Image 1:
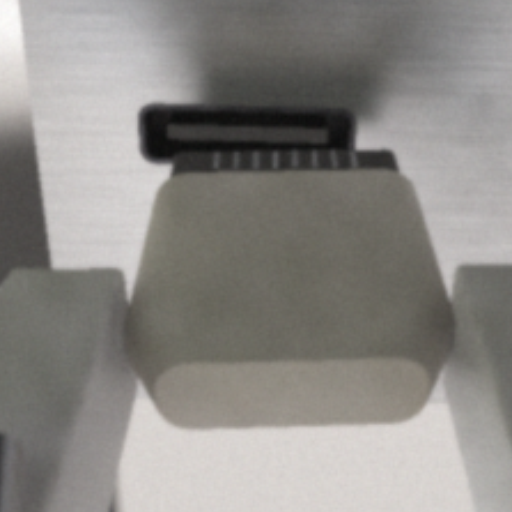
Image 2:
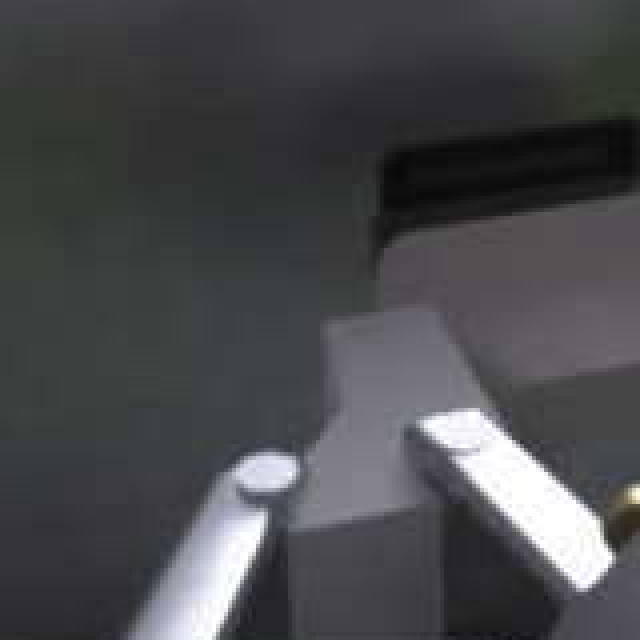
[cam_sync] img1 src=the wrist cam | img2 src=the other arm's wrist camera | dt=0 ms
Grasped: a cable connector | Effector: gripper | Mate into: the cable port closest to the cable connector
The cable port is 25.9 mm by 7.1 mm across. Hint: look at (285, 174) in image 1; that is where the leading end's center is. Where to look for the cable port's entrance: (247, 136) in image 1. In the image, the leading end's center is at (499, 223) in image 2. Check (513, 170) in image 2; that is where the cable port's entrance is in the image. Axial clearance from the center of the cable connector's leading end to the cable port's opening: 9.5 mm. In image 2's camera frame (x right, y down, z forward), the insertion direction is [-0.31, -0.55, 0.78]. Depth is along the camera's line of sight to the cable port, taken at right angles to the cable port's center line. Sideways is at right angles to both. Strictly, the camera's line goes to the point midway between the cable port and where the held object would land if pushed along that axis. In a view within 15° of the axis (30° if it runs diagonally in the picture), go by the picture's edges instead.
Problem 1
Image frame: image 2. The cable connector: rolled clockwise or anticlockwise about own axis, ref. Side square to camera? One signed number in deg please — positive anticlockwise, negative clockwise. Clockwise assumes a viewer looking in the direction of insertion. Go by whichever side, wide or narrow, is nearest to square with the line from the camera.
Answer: -29.7
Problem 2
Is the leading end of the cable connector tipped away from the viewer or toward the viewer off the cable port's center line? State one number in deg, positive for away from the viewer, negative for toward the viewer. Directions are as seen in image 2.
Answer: 2.2
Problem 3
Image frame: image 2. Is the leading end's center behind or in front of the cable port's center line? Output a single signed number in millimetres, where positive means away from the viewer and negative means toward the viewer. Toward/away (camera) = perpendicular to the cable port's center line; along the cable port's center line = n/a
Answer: -2.5
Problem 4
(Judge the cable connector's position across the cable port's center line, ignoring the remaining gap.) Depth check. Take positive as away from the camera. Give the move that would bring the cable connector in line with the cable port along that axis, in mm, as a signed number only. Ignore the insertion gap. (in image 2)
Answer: +2.5
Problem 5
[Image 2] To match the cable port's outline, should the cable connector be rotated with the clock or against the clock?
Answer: with
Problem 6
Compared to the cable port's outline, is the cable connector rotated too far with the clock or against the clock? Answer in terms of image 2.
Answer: against
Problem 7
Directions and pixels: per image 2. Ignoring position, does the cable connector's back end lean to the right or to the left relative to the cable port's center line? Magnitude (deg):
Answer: 0.0 degrees
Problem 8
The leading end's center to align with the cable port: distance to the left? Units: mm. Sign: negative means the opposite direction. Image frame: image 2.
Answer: -4.0
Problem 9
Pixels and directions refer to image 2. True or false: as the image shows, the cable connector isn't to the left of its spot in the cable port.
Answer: False
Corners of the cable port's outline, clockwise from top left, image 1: (143, 108), (351, 114), (348, 164), (146, 158)
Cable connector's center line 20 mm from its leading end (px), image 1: (289, 287)
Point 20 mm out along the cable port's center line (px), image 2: (587, 270)
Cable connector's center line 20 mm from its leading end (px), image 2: (571, 326)
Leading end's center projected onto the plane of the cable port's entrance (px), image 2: (467, 177)
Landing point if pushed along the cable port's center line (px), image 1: (285, 137)
